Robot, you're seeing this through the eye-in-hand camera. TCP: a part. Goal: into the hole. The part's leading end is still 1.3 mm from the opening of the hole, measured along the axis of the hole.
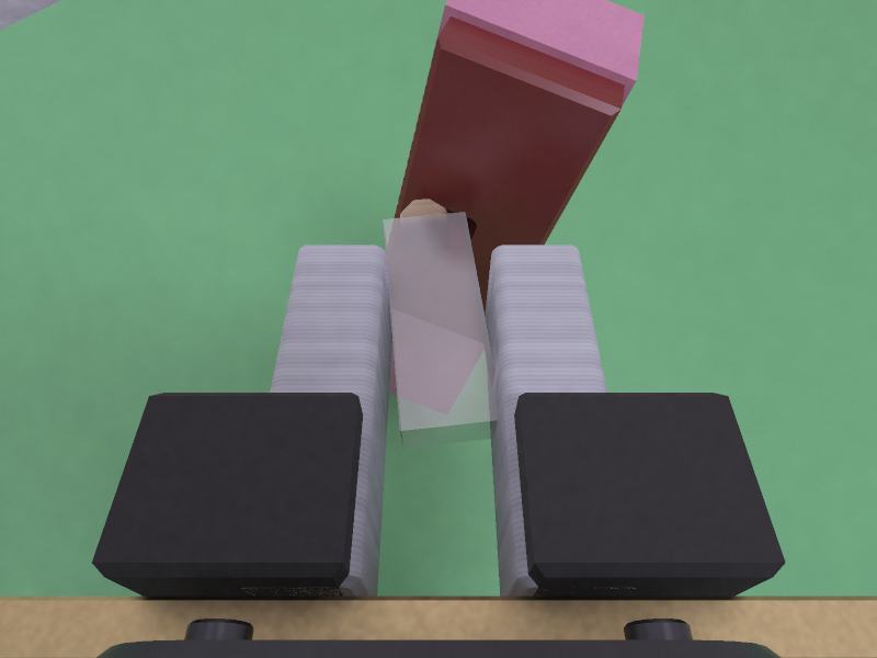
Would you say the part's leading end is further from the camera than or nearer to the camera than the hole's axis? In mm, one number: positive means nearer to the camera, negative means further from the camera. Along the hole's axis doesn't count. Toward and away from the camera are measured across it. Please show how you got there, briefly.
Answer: Tip at (421, 204), hole at (452, 224)
Gap along the axis ≈ 1.3 mm
Pushed straight in, it lands at (423, 199)
Its miss has a component of 11.3 px nearer to the camera
Scale that way ≈ 4.31 px/mm
Offset = 11.3 / 4.31 = 2.6 mm
Answer: 2.6

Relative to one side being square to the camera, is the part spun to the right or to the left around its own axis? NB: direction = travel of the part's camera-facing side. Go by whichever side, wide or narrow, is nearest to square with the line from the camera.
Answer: right

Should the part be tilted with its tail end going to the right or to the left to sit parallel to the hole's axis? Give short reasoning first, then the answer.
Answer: Tip at (421, 204)
30 mm back along its center line: (441, 355)
If it were straight, that would be at (360, 336)
The difference has a component of 82.3 px to the right
At about 7.06 px/mm, that's 82.3 / 7.06 = 11.7 mm
Its tail end leans asin(11.7 / 30) = 23° that way, so its tip points to the left
Answer: left

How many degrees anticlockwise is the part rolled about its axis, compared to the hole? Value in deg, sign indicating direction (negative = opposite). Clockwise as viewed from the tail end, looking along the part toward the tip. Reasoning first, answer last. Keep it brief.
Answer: Across its tip, its midline runs from (411, 205) to (431, 203)
Matched to the hole, that would run from (412, 203) to (431, 205)
So it's rolled about 14° anticlockwise
Answer: 14
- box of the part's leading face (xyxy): [411, 198, 431, 209]
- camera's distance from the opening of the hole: 10.2 cm
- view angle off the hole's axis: 43°
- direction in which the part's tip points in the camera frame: [-0.11, -0.84, 0.53]
